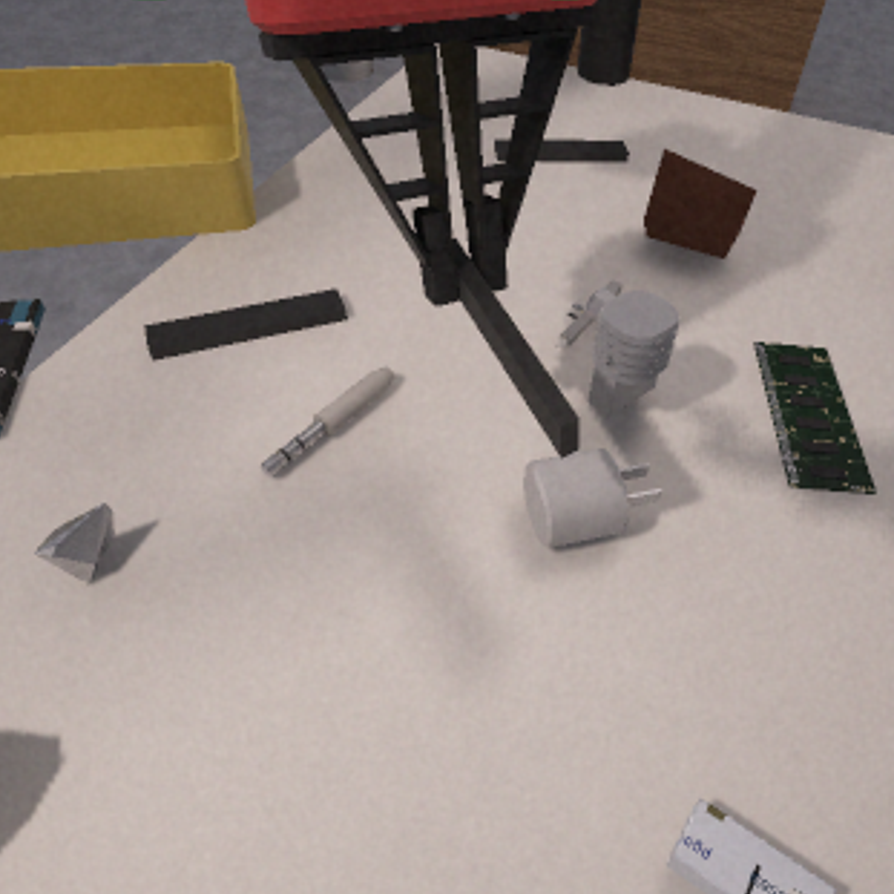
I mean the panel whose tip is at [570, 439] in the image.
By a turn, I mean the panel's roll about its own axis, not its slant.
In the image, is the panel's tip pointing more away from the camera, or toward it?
Toward

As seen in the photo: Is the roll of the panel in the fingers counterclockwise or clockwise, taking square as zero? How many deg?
11° counterclockwise

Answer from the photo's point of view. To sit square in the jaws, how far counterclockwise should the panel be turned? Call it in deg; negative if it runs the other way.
-11
